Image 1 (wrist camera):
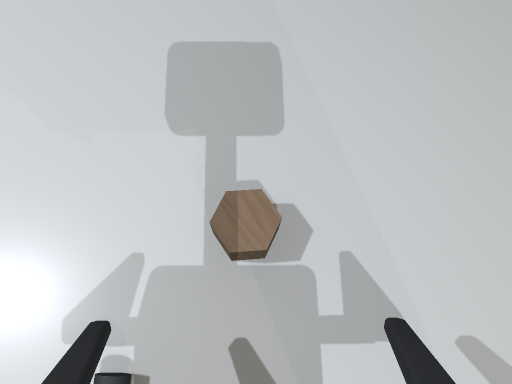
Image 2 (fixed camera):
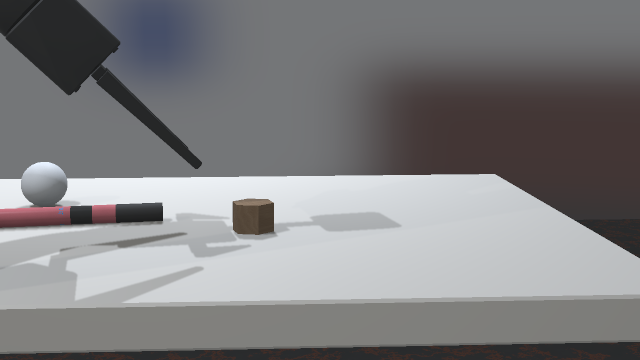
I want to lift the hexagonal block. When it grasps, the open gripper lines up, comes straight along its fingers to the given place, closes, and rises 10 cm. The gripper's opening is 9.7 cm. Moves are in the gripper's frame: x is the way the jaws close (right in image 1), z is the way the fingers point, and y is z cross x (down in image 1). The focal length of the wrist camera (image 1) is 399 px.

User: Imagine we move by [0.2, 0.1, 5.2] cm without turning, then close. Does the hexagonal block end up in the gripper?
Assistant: No

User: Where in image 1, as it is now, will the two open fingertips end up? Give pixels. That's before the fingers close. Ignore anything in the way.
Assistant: [149, 246] and [353, 244]

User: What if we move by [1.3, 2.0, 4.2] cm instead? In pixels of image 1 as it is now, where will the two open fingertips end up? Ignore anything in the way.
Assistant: [173, 291] and [378, 290]

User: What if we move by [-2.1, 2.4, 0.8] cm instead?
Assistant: [73, 358] and [318, 355]
